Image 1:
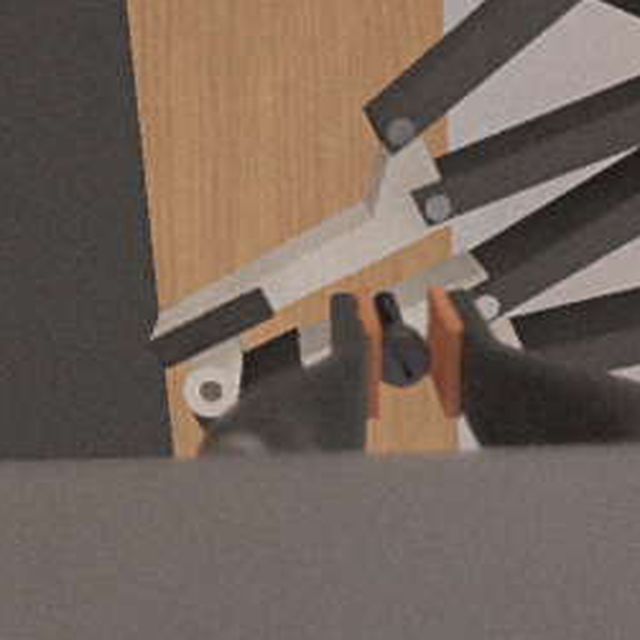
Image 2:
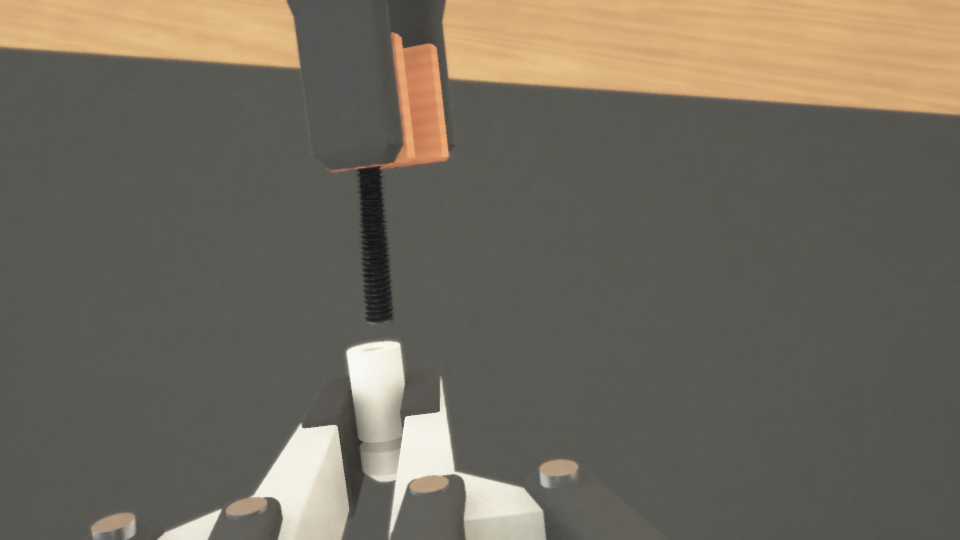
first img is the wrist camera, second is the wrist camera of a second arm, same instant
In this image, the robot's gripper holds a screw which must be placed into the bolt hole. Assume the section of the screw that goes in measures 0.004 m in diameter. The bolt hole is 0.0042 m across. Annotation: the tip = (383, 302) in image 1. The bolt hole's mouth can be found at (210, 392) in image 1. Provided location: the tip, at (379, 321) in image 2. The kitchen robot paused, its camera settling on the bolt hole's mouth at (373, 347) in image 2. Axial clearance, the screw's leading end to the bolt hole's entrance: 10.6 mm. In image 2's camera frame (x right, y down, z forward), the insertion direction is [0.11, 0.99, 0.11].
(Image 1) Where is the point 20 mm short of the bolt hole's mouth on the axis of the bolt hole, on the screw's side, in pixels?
(197, 452)
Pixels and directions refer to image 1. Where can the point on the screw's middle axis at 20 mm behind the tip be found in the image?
(397, 347)
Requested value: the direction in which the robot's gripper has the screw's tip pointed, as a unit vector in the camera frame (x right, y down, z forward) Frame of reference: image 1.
[0.02, -0.19, 0.98]
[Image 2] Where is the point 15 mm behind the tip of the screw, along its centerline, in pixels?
(372, 207)
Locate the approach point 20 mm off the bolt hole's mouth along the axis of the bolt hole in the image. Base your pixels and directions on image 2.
(359, 237)
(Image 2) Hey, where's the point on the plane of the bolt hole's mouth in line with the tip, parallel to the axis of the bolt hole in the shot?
(389, 399)
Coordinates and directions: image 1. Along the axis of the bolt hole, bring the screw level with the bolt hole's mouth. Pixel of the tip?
(376, 280)
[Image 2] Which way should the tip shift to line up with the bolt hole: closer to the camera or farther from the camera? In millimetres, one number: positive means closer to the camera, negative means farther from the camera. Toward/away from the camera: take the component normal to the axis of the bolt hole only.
-35.5
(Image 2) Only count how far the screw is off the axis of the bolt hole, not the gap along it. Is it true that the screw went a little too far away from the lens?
No
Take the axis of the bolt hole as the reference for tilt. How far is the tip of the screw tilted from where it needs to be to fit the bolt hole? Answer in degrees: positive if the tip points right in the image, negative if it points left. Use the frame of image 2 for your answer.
-3°
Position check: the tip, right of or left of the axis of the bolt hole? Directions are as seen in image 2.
Right
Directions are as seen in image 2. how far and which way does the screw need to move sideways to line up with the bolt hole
1.4 mm left
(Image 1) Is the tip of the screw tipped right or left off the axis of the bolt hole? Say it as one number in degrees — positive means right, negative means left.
1
